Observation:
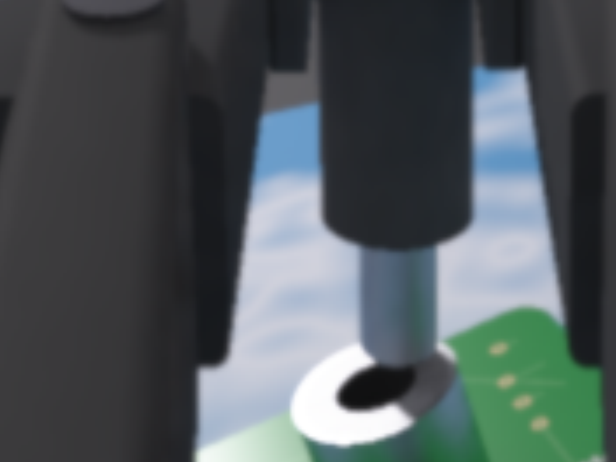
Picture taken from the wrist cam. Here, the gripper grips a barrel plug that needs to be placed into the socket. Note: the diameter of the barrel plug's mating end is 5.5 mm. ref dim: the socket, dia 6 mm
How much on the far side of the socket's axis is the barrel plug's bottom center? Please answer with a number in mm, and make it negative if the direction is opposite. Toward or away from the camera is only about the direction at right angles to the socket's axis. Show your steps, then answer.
Bottom at [398, 354], socket at [375, 387]
Gap along the axis ≈ 0.7 mm
Pushed straight in, it lands at [401, 362]
Its miss has a component of 14.3 px farther from the camera
Scale that way ≈ 7.74 px/mm
Offset = 14.3 / 7.74 = 1.8 mm
So: 1.8
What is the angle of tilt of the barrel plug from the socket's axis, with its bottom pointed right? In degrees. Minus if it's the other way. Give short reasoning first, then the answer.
Bottom at [398, 354]
20 mm back along its center line: [395, 93]
If it were straight, that would be at [314, 105]
The difference has a component of 81.2 px right
At about 14.73 px/mm, that's 81.2 / 14.73 = 5.5 mm
Its top leans asin(5.5 / 20) = 16° that way, so its bottom points left
So: -16
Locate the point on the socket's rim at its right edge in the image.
[415, 372]
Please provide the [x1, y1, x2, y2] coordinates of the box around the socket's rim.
[334, 360, 416, 414]
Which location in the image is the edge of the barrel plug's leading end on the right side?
[425, 351]
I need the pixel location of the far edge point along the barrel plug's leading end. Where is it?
[393, 339]
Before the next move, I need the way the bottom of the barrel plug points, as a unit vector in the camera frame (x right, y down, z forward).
[0.02, 0.96, 0.27]
